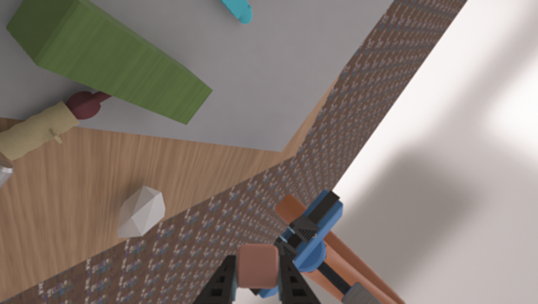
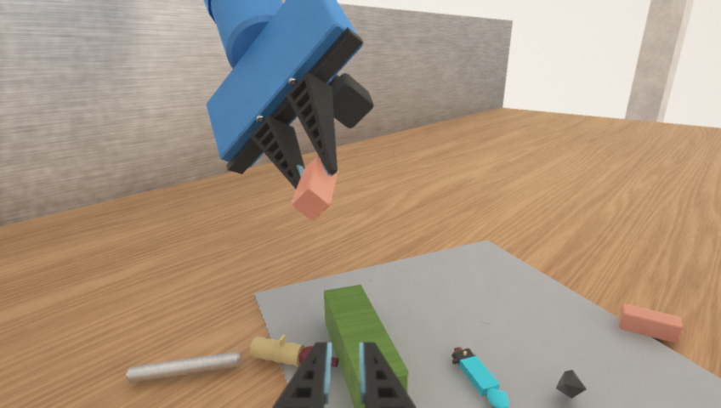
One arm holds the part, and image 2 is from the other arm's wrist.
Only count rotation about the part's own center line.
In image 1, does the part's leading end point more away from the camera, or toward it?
Away
